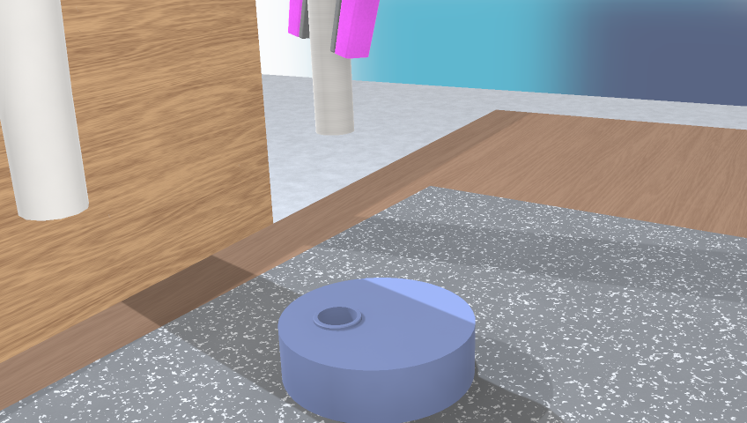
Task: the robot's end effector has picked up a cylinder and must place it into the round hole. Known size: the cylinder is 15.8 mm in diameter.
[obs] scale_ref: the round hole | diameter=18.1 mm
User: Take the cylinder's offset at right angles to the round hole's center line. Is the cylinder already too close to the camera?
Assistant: Yes
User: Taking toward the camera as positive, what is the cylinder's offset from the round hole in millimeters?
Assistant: 3.8 mm
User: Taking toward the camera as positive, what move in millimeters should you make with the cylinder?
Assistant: -3.8 mm
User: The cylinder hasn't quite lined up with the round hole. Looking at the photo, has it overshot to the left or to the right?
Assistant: It has overshot to the right.
